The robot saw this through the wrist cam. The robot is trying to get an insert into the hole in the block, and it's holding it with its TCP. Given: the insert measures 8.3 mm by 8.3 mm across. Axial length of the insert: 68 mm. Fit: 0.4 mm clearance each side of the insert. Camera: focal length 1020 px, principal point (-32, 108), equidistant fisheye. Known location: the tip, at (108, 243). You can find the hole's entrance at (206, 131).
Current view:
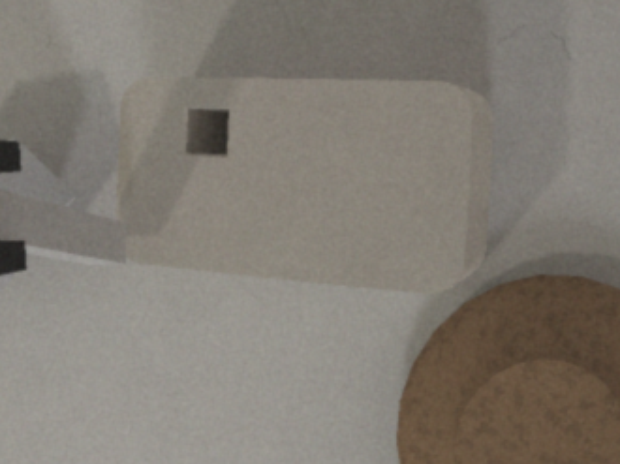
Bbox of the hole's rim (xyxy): [185, 108, 228, 155]
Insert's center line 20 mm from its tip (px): (55, 232)
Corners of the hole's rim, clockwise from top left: (187, 108), (228, 109), (226, 155), (185, 153)
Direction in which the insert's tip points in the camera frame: [0.60, 0.21, 0.77]
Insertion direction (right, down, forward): [0.61, 0.04, 0.79]
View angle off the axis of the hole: 25°
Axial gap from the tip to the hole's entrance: 0.65 cm
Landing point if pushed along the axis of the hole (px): (123, 241)
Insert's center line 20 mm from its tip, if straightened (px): (54, 251)
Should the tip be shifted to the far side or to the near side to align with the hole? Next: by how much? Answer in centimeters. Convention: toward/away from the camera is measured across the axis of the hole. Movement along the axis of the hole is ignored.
Near side, 2.02 cm
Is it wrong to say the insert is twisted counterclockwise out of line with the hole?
No
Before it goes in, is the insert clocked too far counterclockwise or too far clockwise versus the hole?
counterclockwise
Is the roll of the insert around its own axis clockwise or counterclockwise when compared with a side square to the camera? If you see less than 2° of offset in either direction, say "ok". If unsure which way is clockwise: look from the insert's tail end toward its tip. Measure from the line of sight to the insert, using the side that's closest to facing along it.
Counterclockwise
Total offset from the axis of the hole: 2.93 cm
